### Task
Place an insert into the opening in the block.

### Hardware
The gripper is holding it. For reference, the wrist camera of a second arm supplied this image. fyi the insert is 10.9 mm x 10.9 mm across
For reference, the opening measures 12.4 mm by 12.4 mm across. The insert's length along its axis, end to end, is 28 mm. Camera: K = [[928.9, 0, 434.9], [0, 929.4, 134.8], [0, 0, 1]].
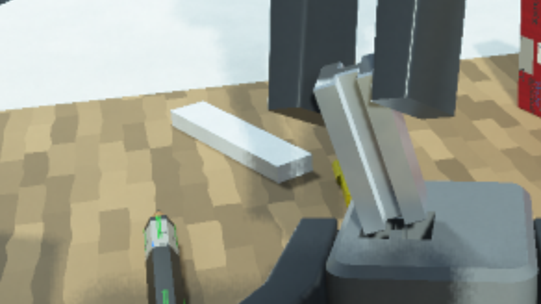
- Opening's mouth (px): (398, 224)
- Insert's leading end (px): (397, 213)
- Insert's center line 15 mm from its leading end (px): (371, 137)
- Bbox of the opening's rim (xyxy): [358, 209, 435, 239]
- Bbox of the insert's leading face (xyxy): [365, 192, 427, 236]
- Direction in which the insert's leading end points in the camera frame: [0.27, 0.89, 0.37]
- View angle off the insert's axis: 64.4°
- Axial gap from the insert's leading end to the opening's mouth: 1.9 mm
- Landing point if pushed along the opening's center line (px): (397, 224)

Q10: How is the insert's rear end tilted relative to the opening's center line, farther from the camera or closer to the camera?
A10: Closer

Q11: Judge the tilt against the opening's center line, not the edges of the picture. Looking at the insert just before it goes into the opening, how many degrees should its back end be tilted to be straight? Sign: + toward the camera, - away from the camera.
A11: -3.9°

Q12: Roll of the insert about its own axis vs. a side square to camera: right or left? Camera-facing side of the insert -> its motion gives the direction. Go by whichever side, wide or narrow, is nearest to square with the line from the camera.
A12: Left

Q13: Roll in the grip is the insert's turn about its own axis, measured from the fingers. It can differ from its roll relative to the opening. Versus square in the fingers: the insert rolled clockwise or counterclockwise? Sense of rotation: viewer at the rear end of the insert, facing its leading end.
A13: Counterclockwise

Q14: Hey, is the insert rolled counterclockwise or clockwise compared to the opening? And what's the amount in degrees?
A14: 2.7° counterclockwise

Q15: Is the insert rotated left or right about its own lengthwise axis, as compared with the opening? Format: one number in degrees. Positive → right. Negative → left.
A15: 2.7

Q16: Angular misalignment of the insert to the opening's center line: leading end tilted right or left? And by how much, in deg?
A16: 16.0° right
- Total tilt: 16.5°
